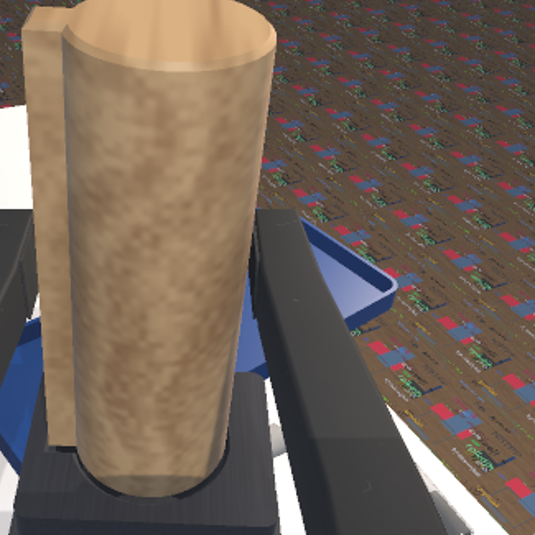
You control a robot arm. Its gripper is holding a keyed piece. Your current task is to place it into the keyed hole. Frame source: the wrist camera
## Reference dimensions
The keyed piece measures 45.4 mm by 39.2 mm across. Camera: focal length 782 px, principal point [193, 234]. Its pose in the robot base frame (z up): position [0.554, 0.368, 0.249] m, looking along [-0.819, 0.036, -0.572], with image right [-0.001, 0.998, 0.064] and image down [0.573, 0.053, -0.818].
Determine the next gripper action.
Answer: It's lined up and straight, so guide it straight in.
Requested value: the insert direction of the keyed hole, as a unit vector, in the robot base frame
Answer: [0.00, 0.00, -1.00]
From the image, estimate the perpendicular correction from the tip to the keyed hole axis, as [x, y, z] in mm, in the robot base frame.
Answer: [-0.1, 0.0, 0.0]
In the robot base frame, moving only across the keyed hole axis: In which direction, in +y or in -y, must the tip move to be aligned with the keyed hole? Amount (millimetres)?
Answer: 0.0 mm
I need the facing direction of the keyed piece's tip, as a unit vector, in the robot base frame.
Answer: [0.00, 0.00, -1.00]
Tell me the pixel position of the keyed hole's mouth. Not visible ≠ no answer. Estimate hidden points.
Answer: [150, 437]
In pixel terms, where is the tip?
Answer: [150, 436]
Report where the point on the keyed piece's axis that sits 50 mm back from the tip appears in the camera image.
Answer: [157, 288]
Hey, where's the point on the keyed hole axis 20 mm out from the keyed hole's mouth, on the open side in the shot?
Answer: [153, 383]
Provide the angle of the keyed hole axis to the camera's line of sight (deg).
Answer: 40.4°
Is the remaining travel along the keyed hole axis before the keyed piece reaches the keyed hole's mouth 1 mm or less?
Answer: yes
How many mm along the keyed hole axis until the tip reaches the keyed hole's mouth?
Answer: 0.2 mm
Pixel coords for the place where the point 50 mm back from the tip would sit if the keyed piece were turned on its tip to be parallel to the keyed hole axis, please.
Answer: [158, 288]
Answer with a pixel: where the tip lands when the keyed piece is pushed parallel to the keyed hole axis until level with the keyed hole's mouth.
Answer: [150, 437]
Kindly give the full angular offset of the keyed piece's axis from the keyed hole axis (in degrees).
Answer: 0.1°
